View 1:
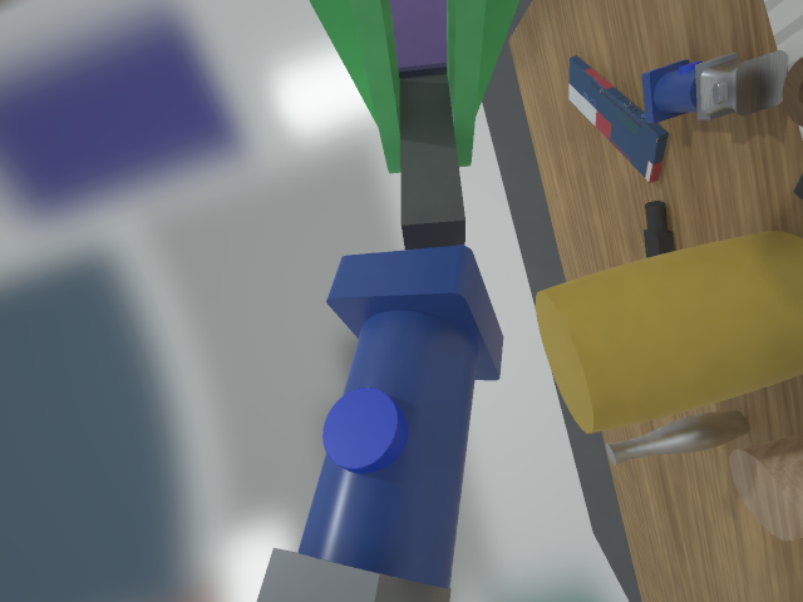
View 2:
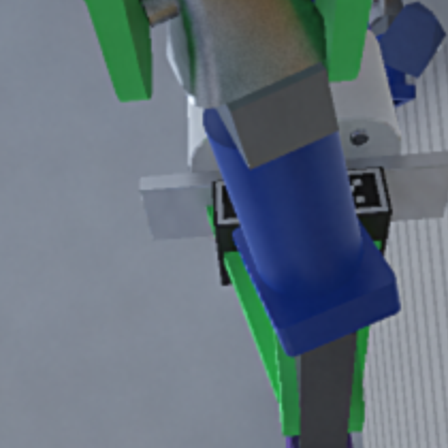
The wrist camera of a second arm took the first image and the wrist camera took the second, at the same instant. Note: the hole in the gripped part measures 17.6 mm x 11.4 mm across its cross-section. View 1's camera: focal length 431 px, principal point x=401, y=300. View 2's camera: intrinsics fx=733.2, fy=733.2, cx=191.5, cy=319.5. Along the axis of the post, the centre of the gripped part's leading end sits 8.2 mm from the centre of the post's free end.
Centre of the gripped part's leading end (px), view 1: x=428, y=300
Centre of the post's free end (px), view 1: x=435, y=255
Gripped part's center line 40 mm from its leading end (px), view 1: x=376, y=555
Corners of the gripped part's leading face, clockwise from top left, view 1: x=337, y=254, x=470, y=242, x=505, y=339, x=400, y=339
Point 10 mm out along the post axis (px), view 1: x=438, y=300
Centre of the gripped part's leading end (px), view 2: x=317, y=284
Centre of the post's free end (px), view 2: x=324, y=302
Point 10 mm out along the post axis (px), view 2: x=325, y=267
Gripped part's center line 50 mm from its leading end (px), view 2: x=250, y=55
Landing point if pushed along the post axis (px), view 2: x=316, y=312
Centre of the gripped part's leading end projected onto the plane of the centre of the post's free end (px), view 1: x=426, y=264
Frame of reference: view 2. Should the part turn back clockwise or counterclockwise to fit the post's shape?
clockwise
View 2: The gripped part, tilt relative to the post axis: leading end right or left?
Right
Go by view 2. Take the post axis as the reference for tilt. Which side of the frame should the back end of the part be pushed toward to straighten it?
Right
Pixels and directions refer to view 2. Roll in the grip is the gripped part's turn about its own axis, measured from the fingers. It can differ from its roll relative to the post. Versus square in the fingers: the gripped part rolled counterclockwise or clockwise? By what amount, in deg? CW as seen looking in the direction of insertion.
Counterclockwise, 15°
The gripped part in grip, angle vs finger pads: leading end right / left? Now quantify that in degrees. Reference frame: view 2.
Right, 12°
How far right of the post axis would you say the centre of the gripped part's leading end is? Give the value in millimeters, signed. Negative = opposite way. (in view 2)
-1
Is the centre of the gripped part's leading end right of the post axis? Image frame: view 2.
No
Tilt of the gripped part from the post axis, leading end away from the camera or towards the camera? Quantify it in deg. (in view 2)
Away, 2°
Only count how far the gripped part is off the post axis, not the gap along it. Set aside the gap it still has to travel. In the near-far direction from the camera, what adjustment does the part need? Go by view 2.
Move it farther from the camera.
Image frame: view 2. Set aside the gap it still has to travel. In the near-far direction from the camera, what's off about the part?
It's too near the camera.
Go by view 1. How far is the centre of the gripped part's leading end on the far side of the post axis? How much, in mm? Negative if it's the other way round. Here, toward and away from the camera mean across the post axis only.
+3
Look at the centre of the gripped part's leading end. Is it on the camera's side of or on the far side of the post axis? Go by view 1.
Far side
